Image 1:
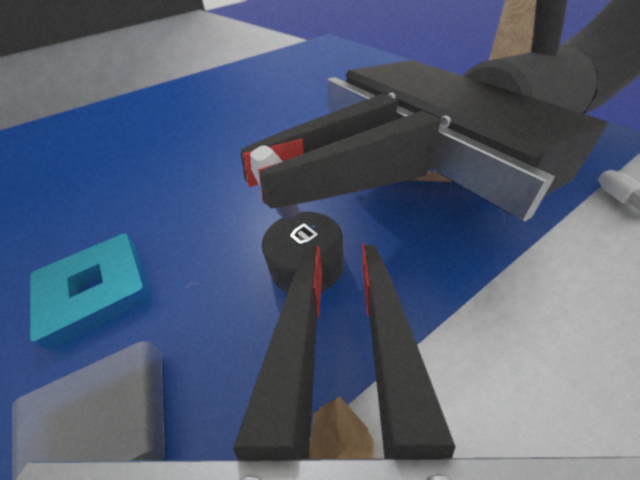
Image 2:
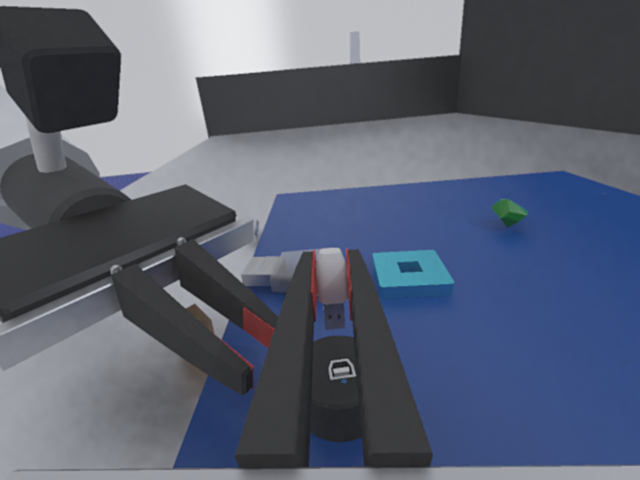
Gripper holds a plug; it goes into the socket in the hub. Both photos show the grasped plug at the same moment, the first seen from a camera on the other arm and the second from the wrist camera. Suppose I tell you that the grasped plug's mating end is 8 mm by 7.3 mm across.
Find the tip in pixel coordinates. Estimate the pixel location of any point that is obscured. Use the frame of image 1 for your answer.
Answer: (288, 212)
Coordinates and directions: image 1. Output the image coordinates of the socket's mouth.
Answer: (303, 234)
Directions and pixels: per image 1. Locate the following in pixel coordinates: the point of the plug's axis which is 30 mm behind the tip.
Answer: (263, 157)
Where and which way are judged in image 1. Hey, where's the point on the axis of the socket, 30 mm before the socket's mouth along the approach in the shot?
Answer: (293, 184)
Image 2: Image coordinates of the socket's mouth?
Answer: (341, 368)
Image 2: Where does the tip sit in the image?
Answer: (334, 324)
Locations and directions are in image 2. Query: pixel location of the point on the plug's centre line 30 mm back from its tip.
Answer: (330, 255)
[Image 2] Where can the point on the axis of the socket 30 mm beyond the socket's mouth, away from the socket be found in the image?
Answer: (337, 310)
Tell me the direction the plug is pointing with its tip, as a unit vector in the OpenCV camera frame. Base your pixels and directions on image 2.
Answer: [0.07, 0.96, 0.27]
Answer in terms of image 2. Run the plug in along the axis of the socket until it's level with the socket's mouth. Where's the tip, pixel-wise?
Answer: (337, 358)
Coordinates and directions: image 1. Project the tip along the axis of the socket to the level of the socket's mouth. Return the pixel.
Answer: (294, 241)
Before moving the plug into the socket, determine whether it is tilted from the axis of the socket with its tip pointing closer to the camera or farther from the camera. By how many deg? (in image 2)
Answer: closer, 9°
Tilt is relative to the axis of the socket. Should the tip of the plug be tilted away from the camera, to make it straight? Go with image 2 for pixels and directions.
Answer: Yes
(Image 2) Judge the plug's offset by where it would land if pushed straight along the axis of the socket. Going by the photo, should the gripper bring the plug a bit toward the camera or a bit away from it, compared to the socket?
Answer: A bit toward the camera, 6 mm.
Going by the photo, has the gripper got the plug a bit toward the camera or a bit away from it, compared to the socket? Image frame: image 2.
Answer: A bit away from the camera, 6 mm.
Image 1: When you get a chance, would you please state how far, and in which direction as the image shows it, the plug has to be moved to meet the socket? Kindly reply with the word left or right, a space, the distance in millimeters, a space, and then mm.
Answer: right 5 mm
